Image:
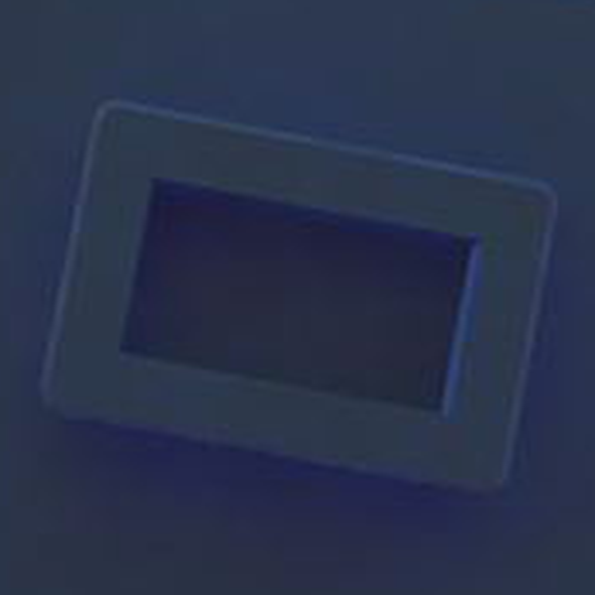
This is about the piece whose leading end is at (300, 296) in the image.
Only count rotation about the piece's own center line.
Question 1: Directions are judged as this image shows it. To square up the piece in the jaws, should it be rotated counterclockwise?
no
